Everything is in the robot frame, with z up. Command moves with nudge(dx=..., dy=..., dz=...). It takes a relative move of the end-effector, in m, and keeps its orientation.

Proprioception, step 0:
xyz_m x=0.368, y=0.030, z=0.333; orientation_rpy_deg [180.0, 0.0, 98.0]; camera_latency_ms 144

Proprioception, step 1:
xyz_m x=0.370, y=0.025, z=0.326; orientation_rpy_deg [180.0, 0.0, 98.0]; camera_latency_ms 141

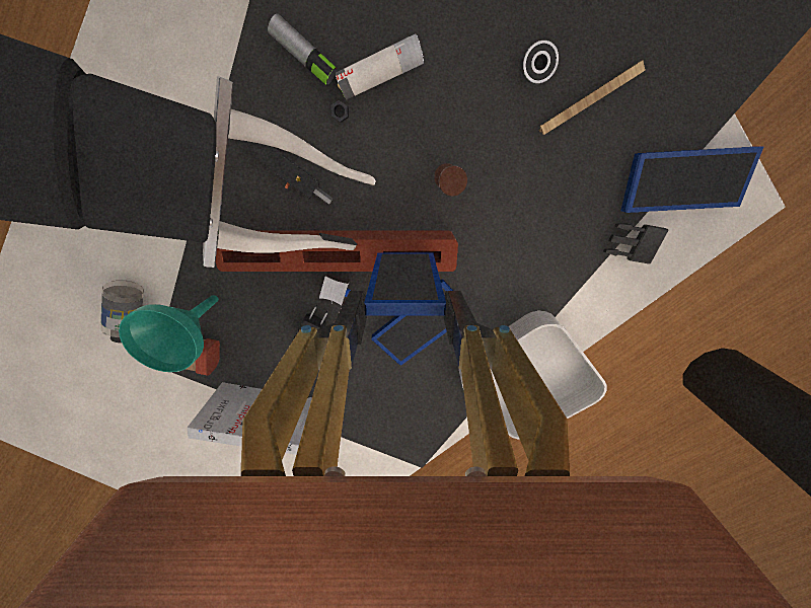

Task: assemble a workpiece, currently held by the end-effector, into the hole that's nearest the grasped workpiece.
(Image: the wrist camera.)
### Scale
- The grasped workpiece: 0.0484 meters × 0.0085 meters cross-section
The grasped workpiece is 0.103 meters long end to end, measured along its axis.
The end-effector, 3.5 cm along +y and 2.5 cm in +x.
nudge(dx=0.025, dy=0.035, dz=0.000)
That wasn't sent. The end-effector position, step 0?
x=0.368, y=0.030, z=0.333
